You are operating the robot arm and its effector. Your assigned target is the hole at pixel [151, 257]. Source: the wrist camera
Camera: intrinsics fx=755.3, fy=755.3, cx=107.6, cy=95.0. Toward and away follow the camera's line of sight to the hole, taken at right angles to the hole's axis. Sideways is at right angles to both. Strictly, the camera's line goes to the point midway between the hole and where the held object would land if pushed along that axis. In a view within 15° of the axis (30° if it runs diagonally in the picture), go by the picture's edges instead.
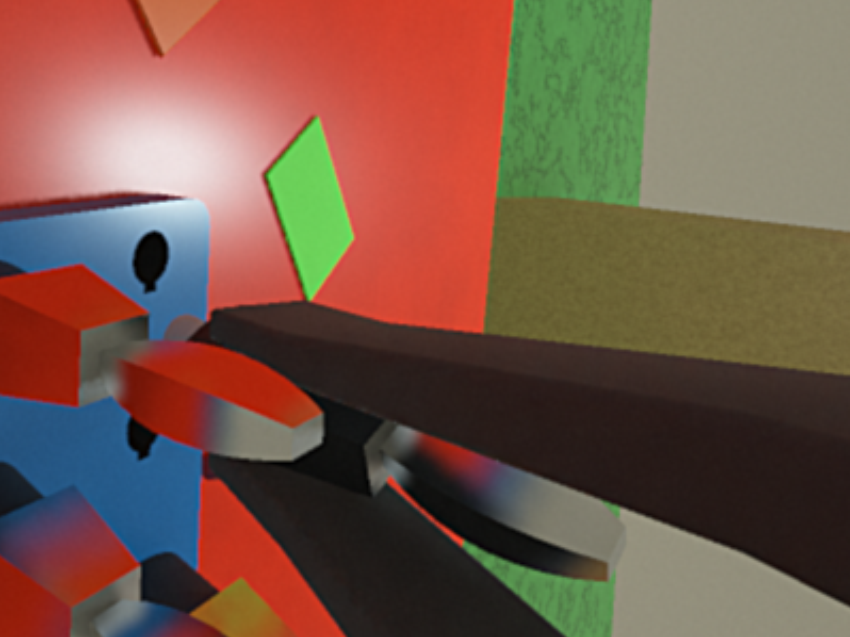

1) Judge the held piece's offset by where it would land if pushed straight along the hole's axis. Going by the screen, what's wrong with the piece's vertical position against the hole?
It's low
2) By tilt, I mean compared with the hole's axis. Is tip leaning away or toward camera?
away
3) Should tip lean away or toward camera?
toward
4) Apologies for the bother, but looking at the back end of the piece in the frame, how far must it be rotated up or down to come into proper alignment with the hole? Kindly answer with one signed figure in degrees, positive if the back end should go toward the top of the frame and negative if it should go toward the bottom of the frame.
+5°
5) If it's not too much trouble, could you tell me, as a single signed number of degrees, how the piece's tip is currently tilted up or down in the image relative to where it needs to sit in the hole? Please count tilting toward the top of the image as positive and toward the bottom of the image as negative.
+5°
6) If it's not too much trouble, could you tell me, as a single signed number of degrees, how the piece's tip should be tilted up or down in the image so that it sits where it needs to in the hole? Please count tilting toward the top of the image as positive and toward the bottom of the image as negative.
-5°
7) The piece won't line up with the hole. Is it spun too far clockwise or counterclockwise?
It's spun 24° too far counterclockwise.
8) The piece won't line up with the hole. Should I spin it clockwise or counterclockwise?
Spin it 24° clockwise.
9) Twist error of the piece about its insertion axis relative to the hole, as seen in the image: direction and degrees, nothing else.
counterclockwise 24°
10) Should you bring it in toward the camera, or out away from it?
Out away from it
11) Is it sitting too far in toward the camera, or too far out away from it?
Too far in toward the camera
